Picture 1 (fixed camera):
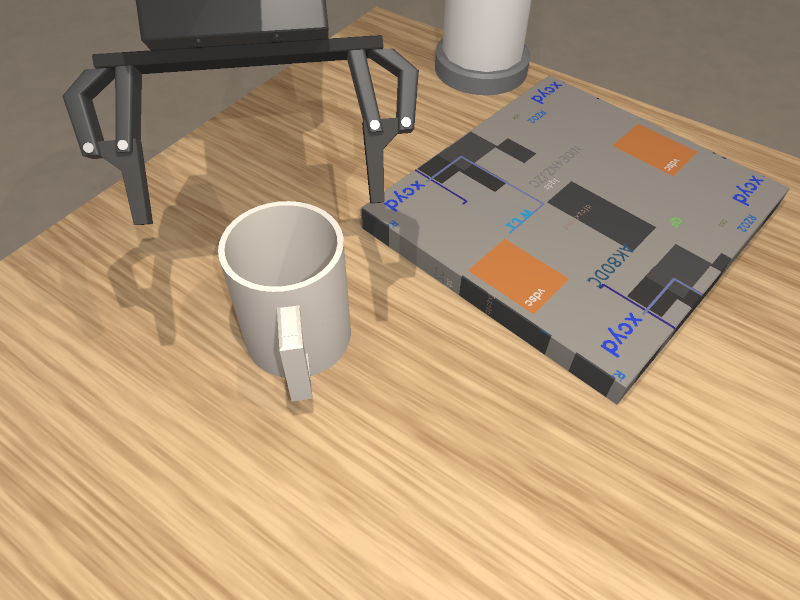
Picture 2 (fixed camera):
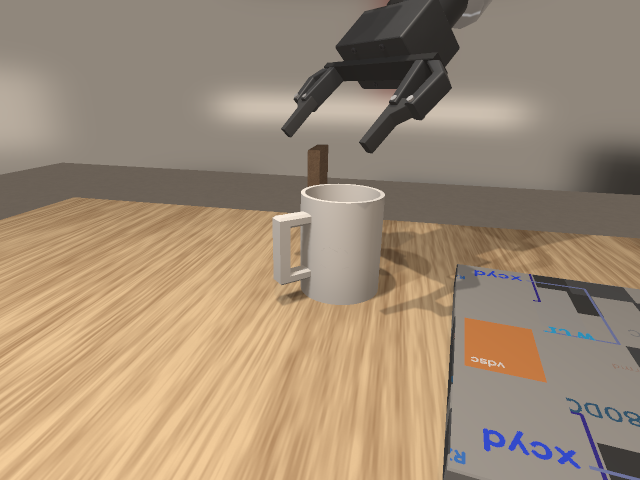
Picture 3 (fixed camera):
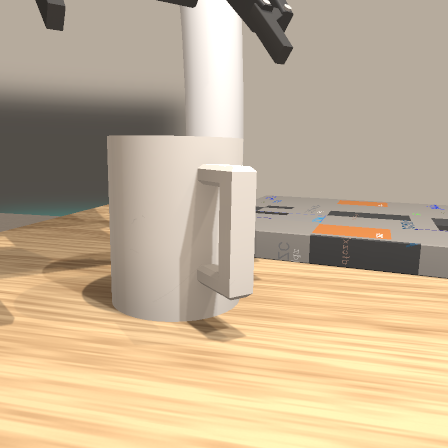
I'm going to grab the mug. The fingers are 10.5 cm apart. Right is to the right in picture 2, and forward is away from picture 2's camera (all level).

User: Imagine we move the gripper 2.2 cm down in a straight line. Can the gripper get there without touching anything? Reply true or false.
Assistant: true
